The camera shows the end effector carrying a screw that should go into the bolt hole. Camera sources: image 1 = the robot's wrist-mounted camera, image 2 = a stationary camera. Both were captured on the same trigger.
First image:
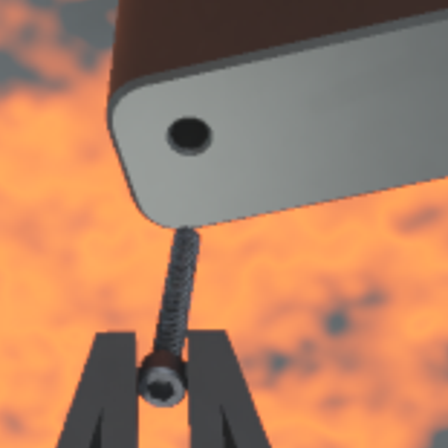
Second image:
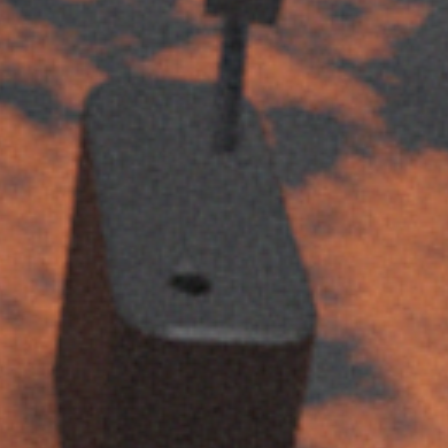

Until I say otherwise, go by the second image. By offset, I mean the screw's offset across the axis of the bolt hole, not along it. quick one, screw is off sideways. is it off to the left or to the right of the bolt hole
to the right
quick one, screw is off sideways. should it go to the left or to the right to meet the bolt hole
to the left
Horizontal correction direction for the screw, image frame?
left
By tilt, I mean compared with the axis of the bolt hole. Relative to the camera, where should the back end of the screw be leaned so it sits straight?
Away from the camera
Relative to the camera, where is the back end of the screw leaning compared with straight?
Toward the camera
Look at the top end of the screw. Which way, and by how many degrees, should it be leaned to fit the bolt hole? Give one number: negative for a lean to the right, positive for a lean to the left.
-2.6°
